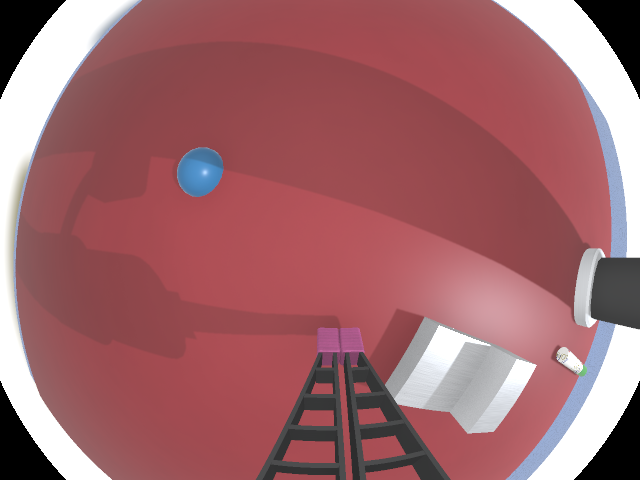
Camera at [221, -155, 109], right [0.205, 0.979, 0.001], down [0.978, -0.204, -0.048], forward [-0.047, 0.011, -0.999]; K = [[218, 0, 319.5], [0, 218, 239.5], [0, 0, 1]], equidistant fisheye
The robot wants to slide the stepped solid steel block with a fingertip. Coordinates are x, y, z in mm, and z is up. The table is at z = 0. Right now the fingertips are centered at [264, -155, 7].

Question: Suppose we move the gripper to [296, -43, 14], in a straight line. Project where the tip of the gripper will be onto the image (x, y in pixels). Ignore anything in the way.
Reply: [514, 326]

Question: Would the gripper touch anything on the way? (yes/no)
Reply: yes
